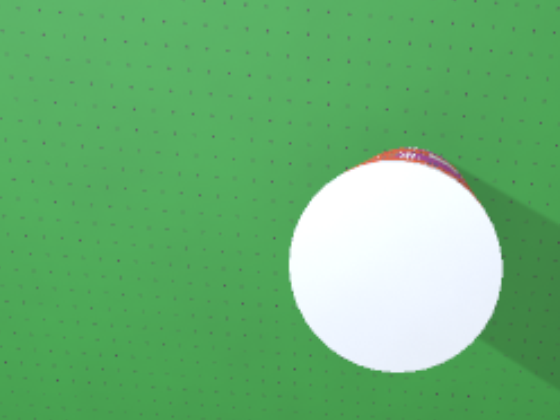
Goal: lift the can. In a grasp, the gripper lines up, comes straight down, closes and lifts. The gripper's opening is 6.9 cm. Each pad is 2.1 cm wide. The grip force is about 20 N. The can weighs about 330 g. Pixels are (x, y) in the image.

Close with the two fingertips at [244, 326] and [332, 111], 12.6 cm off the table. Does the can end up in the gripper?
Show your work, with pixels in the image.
Way in: clear.
Between the pads: nothing. They close 0.4 cm short of it.
Answer: No.
